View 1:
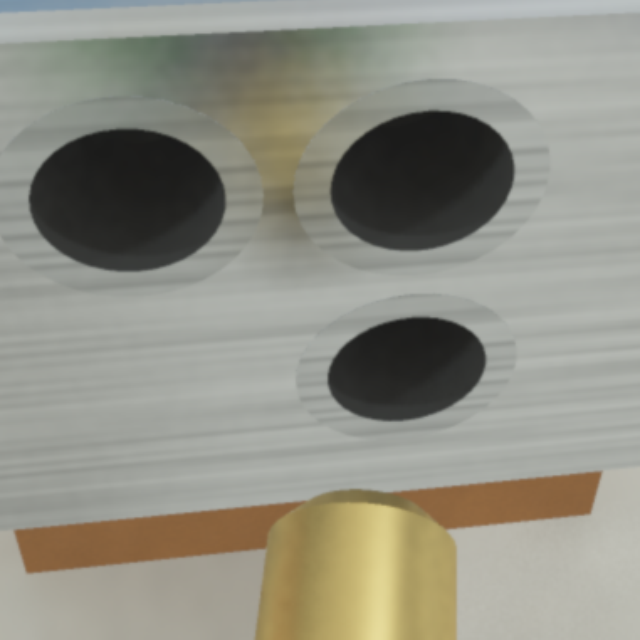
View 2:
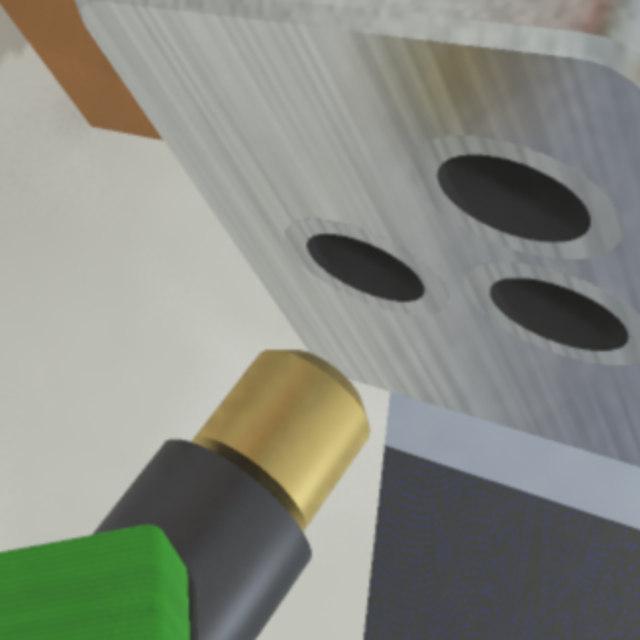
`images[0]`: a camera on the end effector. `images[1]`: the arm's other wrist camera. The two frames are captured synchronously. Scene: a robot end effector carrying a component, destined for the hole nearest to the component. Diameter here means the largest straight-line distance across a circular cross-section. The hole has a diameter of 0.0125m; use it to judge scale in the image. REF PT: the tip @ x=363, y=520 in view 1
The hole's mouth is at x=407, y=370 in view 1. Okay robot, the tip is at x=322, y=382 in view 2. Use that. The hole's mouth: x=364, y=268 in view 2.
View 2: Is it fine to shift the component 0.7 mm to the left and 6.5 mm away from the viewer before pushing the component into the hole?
No. Tilt the component's rear end 11° to the right and 7° away from the viewer, pivoting on its tip. Then make that move, and push it straight in.
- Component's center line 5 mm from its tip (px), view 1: x=358, y=597
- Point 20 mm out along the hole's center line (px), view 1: x=458, y=617
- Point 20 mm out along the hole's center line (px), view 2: x=284, y=447
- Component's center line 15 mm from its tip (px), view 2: x=227, y=511
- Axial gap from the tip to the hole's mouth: 14.7 mm
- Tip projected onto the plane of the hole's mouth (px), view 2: x=382, y=247
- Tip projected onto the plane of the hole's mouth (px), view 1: x=337, y=346

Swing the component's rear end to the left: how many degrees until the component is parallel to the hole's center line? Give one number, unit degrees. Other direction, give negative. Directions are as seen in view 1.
-12

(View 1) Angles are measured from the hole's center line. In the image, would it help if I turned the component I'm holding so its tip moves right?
No
